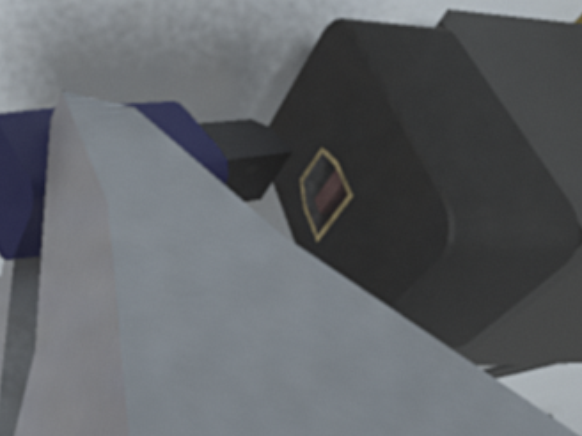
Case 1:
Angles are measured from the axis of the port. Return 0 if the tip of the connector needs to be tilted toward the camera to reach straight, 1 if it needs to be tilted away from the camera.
0

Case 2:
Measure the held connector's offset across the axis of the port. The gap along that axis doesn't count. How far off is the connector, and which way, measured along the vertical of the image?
4.1 mm toward the top

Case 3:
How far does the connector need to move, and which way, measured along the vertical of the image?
4.1 mm toward the bottom

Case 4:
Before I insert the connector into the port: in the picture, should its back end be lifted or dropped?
Lifted

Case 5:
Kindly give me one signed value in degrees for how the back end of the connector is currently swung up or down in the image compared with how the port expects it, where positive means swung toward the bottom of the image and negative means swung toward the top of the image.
+7°

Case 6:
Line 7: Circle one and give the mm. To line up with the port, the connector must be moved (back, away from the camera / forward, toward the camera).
Back, away from the camera, 1.4 mm

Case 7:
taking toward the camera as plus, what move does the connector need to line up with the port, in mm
-1.4 mm

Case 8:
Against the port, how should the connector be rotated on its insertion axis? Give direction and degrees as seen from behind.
Clockwise 6°

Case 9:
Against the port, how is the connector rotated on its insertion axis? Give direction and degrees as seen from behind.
Anticlockwise 6°

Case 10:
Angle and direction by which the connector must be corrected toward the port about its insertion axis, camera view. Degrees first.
6° clockwise
